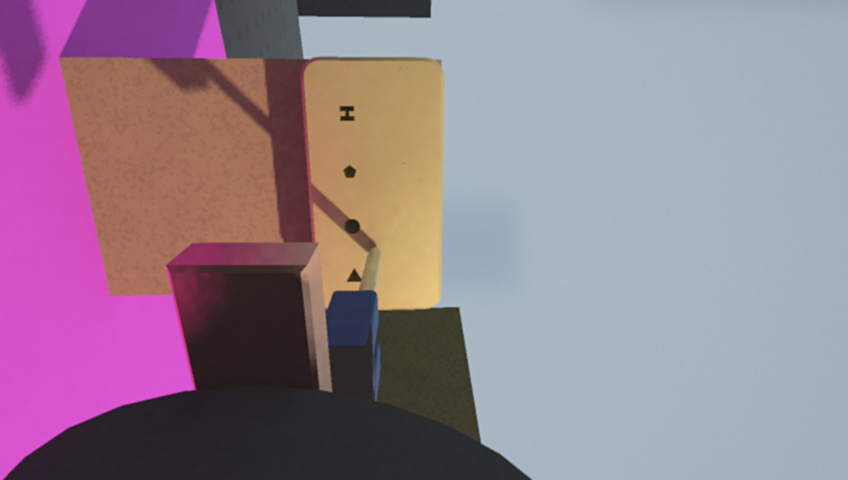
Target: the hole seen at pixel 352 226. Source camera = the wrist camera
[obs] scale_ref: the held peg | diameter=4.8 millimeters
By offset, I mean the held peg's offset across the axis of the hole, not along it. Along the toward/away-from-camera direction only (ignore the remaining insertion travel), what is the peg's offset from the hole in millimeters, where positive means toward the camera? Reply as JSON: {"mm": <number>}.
{"mm": -7.1}
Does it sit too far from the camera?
Yes.
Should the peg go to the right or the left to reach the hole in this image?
The left
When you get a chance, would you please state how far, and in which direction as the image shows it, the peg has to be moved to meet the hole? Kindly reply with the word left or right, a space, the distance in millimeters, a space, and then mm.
left 10.0 mm
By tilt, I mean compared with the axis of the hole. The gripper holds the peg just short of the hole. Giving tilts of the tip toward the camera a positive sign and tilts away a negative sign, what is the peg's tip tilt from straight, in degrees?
+5°
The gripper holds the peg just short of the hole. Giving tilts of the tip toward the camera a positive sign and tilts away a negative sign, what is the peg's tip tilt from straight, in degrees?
+5°
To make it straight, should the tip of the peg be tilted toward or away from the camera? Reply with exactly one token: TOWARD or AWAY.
AWAY
